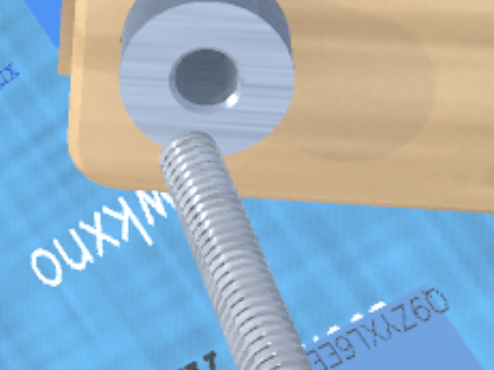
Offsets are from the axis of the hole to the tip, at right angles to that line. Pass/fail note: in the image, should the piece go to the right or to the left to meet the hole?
To the right
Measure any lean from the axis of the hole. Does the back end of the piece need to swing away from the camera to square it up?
No
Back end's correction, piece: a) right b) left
b
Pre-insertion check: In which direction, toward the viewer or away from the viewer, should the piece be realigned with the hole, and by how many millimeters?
Toward the viewer, 3.0 mm
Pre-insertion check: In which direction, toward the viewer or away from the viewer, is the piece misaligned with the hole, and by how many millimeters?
Away from the viewer, 3.0 mm
